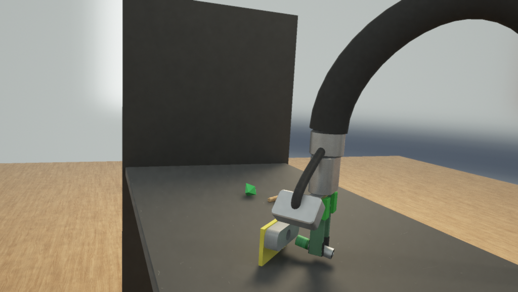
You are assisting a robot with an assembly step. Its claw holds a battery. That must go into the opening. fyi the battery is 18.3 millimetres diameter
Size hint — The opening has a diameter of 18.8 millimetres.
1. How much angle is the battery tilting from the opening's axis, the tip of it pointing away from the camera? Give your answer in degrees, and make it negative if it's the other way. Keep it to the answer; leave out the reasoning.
-6

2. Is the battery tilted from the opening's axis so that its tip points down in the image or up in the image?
Up

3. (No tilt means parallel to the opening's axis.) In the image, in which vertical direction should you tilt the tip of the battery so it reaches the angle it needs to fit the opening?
Down

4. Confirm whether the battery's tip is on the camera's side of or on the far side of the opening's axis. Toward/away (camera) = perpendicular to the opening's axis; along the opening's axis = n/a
Far side

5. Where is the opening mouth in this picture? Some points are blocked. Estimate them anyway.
(288, 234)

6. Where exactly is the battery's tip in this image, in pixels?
(296, 239)

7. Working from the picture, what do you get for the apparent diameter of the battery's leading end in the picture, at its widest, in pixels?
11 px

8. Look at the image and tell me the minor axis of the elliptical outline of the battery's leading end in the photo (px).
2 px

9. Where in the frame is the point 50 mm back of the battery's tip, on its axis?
(324, 250)

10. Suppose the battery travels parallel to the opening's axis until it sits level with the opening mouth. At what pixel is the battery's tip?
(292, 238)
